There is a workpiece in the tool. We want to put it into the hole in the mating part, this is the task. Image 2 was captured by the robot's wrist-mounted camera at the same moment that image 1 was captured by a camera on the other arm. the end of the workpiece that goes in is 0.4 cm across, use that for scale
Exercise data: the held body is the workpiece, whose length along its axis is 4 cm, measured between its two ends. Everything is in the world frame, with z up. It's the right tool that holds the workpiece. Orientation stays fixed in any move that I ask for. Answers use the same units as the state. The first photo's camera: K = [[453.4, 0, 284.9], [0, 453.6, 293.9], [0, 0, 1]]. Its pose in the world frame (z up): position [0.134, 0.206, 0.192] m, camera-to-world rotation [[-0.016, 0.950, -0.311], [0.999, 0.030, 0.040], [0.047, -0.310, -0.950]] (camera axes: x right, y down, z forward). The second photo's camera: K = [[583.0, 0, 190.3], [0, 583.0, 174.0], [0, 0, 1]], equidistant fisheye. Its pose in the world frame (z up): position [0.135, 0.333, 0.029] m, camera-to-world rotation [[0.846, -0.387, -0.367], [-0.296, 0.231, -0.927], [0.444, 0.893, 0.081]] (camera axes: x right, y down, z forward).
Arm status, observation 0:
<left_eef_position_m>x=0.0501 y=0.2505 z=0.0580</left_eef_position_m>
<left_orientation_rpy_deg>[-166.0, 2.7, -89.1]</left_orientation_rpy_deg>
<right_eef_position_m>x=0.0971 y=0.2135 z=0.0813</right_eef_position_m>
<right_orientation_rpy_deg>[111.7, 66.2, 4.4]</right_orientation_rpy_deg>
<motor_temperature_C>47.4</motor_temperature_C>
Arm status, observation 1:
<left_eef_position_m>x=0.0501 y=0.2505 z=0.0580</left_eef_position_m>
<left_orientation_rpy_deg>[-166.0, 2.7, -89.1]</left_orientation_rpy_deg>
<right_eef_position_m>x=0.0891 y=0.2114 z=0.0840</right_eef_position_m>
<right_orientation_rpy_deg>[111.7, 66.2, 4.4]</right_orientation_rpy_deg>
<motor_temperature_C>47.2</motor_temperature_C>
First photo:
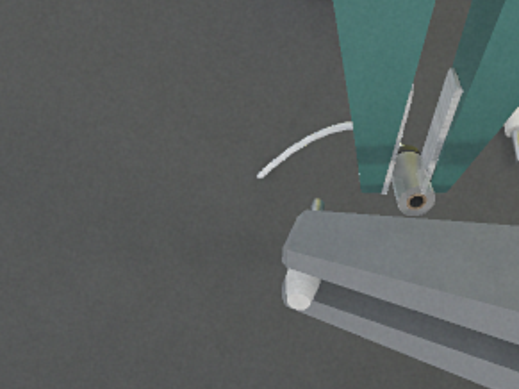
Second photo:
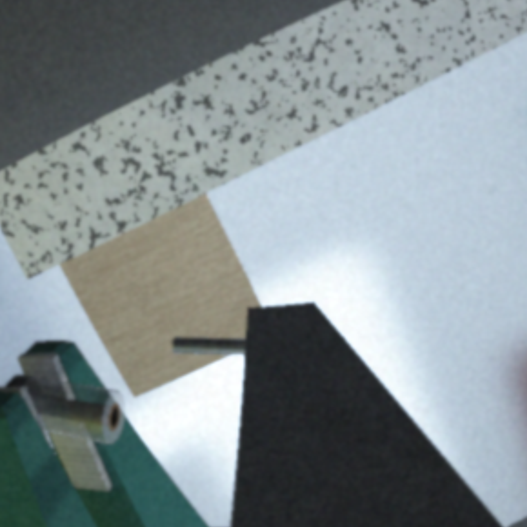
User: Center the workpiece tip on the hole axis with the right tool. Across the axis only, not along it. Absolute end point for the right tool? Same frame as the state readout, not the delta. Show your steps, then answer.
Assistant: Now at x=0.0891 y=0.2114 z=0.0840
Move by x=0.0001 y=0.0296 z=0.0007
x: 0.0891 + 0.0001 = 0.0892
y: 0.2114 + 0.0296 = 0.2410
z: 0.0840 + 0.0007 = 0.0847
Answer: x=0.0892 y=0.2410 z=0.0847
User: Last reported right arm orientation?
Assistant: [111.7, 66.2, 4.4]
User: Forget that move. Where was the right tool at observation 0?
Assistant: x=0.0971 y=0.2135 z=0.0813
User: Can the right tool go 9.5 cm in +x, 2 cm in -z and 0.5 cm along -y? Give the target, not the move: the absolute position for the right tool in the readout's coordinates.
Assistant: x=0.1841 y=0.2064 z=0.0640
